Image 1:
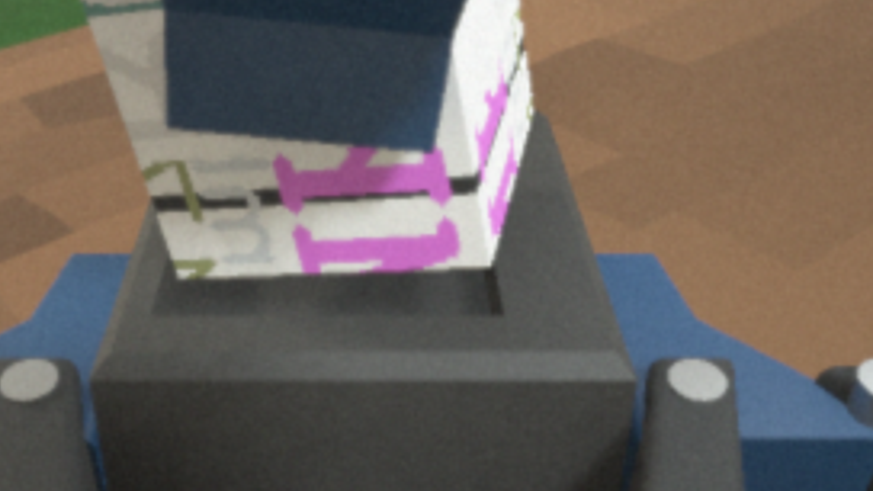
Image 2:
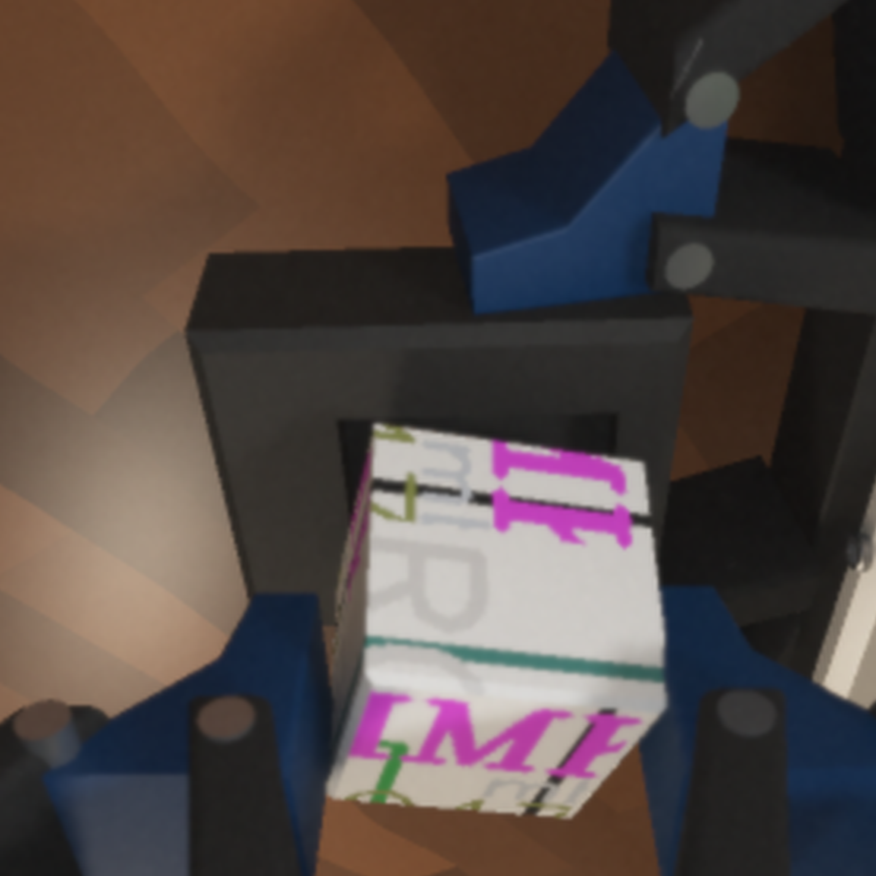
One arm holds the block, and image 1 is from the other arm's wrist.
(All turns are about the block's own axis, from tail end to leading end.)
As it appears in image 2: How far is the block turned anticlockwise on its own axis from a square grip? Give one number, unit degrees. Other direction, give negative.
-14.4

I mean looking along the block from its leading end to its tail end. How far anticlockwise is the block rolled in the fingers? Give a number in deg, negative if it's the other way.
14.4
